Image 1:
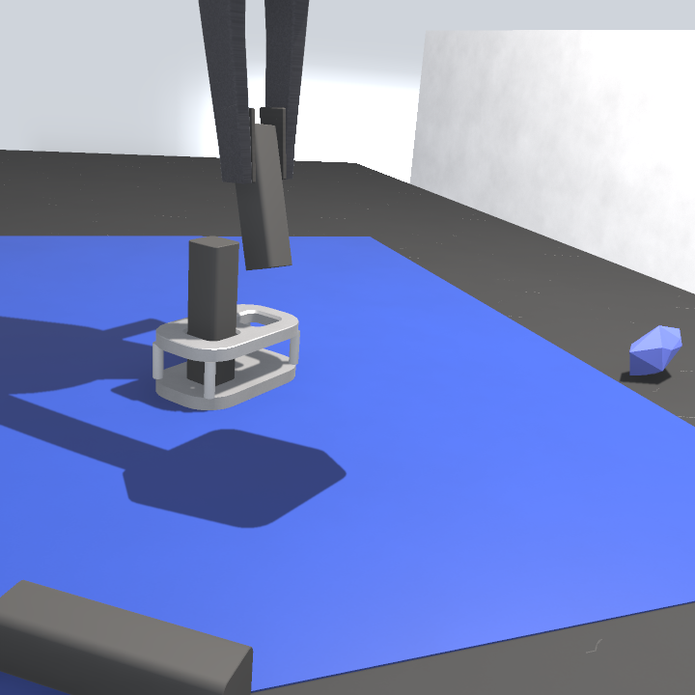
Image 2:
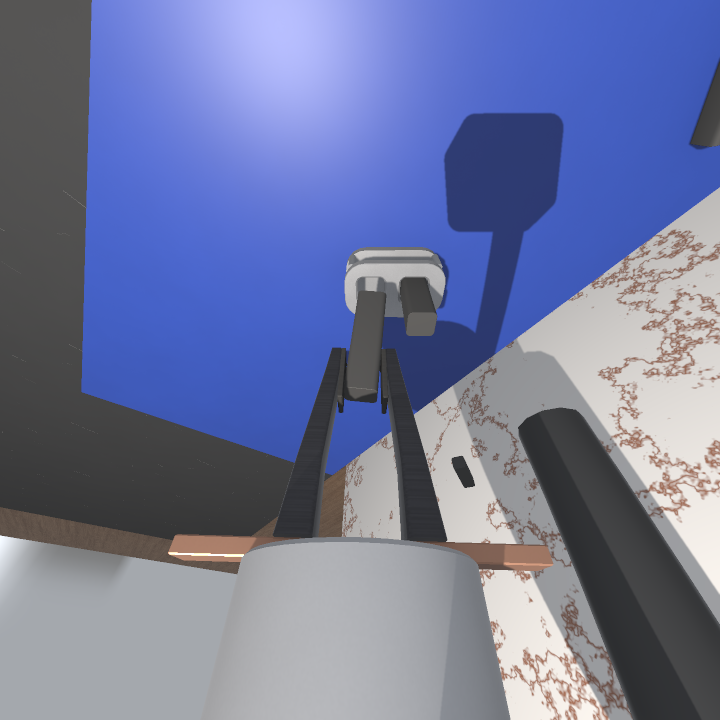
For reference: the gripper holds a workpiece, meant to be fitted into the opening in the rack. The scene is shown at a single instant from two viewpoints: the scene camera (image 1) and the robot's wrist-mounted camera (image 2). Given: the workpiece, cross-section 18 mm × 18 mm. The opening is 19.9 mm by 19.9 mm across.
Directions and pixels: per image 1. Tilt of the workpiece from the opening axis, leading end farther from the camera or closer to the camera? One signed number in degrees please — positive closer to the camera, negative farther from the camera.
15

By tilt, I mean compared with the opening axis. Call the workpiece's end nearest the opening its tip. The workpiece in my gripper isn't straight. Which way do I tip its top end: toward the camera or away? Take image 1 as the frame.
Toward the camera.

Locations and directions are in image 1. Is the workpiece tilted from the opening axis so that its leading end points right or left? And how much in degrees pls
10° right

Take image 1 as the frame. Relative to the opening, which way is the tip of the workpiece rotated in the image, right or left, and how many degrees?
Right, 10 degrees

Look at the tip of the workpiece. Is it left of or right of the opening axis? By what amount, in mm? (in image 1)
6 mm right

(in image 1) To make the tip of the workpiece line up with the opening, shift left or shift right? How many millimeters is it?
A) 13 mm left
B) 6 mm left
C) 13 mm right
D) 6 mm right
B

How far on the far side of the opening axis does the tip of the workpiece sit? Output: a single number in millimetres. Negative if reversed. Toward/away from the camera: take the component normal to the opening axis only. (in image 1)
-5

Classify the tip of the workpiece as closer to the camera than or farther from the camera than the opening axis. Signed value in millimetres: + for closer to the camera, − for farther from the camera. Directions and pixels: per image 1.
5

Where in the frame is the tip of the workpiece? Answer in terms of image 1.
[269, 267]

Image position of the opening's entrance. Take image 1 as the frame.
[255, 318]

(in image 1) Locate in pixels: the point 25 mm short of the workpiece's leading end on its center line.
[262, 216]

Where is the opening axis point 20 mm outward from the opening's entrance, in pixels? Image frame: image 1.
[256, 279]

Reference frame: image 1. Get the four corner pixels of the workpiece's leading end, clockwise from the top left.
[243, 270], [270, 267], [295, 265], [267, 268]

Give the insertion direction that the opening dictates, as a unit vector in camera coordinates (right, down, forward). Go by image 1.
[-0.08, 0.94, 0.33]

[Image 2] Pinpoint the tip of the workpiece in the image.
[372, 300]

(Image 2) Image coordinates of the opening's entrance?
[371, 290]

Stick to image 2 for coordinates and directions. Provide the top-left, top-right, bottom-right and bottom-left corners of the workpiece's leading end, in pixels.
[358, 289], [386, 291], [385, 310], [358, 308]

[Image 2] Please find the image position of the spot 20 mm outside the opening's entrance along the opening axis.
[371, 304]

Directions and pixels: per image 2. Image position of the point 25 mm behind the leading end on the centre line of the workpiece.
[368, 331]

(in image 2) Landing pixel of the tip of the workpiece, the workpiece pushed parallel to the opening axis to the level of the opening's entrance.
[371, 280]

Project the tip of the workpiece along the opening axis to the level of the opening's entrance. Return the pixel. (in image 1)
[266, 322]
